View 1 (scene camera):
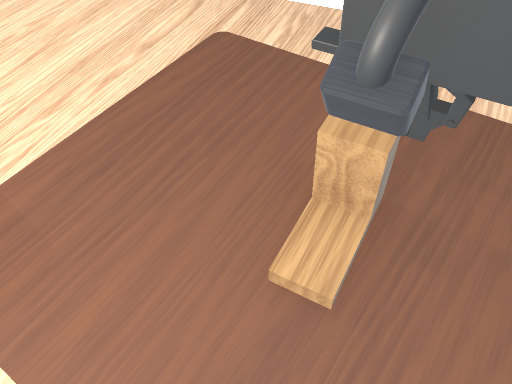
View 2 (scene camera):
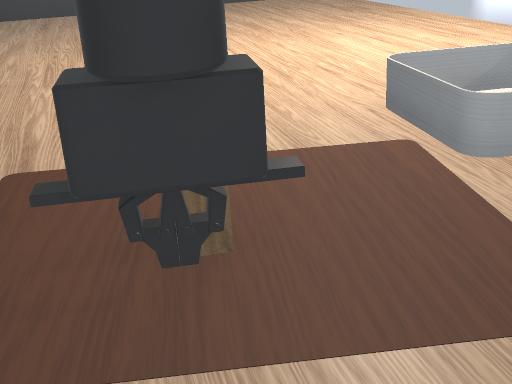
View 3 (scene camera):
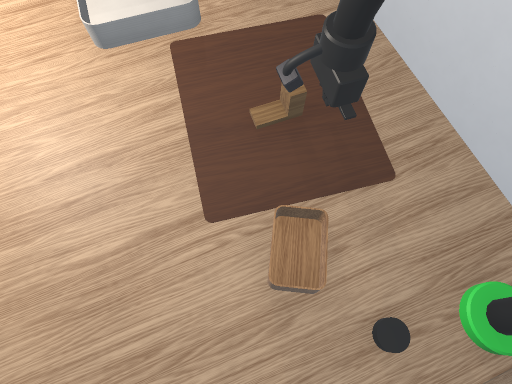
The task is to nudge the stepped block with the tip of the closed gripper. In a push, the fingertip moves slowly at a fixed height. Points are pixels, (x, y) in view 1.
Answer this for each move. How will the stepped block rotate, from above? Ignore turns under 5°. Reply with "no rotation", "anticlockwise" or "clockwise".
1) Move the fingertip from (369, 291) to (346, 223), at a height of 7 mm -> clockwise
